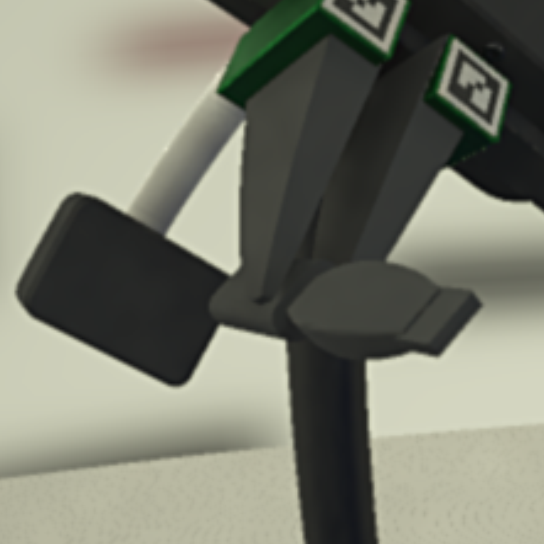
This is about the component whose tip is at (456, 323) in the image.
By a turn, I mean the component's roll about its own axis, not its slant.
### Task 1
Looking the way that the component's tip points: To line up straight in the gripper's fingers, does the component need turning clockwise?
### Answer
Yes
